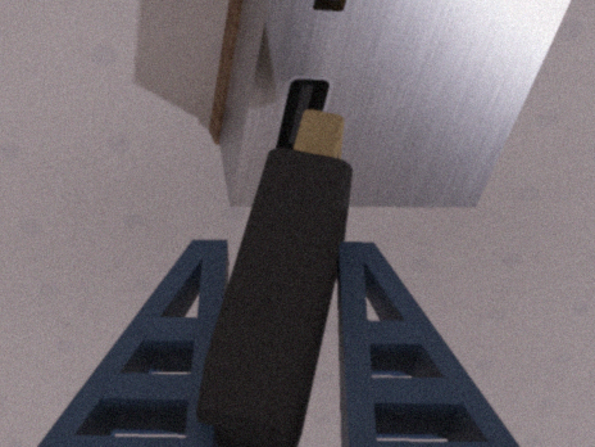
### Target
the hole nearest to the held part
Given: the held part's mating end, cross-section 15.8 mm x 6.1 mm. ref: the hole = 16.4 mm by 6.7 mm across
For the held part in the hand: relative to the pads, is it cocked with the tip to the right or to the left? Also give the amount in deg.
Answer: 12.6° right
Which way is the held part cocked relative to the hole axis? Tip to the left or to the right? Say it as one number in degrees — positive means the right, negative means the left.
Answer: 24.2
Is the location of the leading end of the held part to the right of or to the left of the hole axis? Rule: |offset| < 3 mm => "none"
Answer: none
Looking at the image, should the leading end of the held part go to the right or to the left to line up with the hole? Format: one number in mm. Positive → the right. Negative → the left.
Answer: -2.0
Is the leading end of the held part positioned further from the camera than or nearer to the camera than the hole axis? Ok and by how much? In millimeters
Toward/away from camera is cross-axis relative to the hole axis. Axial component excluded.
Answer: 4.6 mm nearer
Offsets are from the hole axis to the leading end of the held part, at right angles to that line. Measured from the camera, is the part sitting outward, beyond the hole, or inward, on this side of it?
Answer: Inward
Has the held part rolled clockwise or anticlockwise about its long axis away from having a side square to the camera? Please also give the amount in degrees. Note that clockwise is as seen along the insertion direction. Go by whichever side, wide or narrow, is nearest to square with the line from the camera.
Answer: 6.7° anticlockwise
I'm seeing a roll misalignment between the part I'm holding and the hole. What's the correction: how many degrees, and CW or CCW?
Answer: 9.6° CW
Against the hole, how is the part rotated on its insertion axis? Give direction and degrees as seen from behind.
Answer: Anticlockwise 9.6°
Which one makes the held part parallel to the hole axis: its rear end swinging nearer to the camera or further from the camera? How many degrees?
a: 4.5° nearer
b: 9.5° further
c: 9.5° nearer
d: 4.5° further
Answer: a
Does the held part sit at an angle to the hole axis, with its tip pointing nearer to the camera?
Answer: yes
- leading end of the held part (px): (322, 144)
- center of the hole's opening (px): (301, 118)
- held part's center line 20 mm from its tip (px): (293, 255)
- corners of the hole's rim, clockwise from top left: (291, 78), (331, 79), (311, 154), (273, 154)
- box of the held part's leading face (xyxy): [301, 107, 345, 178]
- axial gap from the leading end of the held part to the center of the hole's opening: 12.1 mm
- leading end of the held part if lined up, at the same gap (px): (315, 168)
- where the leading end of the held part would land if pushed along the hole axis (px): (307, 94)
